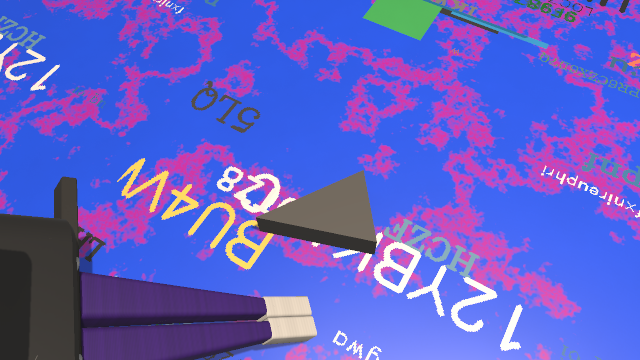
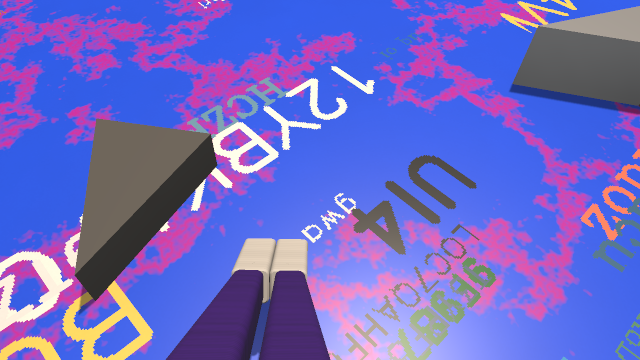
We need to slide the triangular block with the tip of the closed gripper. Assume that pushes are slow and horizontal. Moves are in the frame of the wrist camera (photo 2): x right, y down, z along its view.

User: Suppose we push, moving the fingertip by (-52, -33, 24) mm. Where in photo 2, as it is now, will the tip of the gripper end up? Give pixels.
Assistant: (143, 156)

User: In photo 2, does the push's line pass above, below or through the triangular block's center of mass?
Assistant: Above it

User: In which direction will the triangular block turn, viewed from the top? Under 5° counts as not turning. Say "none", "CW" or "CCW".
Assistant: CCW

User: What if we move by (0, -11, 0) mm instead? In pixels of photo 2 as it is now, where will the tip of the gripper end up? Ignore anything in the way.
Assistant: (276, 220)
